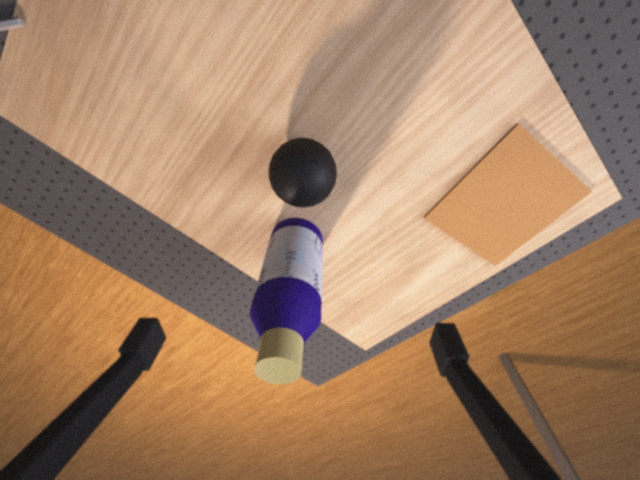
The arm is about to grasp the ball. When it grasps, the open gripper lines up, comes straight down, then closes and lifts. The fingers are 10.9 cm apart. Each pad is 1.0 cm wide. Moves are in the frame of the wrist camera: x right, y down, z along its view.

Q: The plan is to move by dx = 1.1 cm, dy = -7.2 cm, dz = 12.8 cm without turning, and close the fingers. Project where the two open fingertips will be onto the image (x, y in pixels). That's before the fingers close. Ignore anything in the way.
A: [256, 197] and [387, 198]

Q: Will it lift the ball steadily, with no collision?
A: No

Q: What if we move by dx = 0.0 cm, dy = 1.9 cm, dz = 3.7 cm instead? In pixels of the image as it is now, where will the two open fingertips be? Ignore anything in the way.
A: [200, 343] and [405, 347]

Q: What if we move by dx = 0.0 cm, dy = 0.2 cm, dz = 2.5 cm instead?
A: [189, 316] and [412, 320]

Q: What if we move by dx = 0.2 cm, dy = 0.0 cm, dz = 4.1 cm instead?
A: [206, 305] and [407, 309]

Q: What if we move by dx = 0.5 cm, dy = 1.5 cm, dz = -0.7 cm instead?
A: [168, 372] and [452, 378]
